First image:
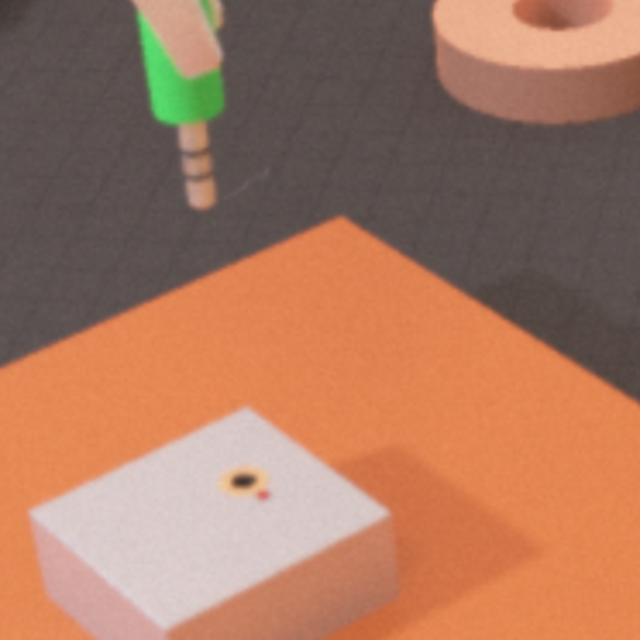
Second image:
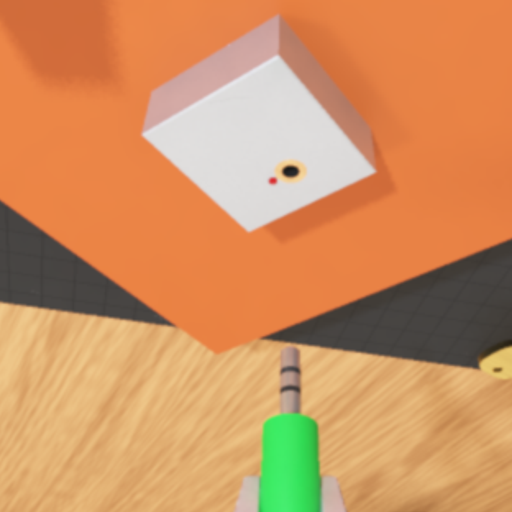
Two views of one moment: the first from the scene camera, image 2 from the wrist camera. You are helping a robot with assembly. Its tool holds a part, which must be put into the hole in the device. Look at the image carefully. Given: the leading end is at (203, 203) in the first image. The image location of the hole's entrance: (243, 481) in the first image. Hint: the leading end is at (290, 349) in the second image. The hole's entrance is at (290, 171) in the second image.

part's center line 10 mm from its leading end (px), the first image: (193, 135)
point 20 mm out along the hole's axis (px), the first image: (226, 362)
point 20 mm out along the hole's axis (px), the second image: (290, 240)
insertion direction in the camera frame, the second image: [0.00, -0.69, 0.73]
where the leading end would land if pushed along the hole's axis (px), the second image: (290, 171)
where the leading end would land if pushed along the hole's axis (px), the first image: (243, 481)
